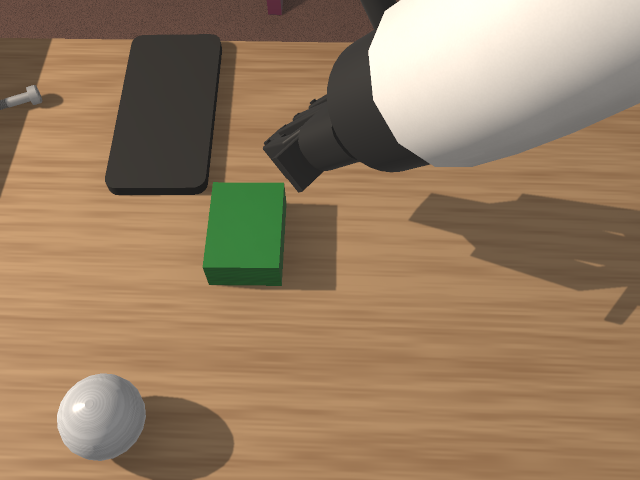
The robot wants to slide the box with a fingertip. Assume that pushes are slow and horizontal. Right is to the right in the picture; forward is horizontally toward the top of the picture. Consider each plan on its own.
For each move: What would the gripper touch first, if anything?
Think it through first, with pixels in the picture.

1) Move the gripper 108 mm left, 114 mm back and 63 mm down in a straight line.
Path of the gripper's tip: (282, 147) to (122, 344)
Height above the table: 66 mm to 3 mm
After 88 mm, a finger hits the box at (204, 267).
Answer: The box

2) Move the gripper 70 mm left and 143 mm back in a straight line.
Path of the gripper's tip: (282, 147) to (152, 351)
Height above the table: 66 mm to 66 mm
Nothing is in the way.
Answer: Nothing
